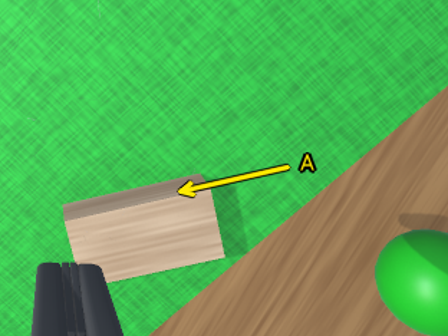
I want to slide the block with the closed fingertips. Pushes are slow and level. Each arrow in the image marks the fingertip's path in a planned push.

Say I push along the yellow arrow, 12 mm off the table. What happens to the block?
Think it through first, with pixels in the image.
The push goes from (287, 167) to (180, 191).
In the image, it goes mostly left.
The center of mass is at (141, 230).
The push's line passes above the center of mass.
Pushing left, above the center of mass, turns it counterclockwise.
Answer: It slides, and turns counterclockwise by about 15° (seen from above).
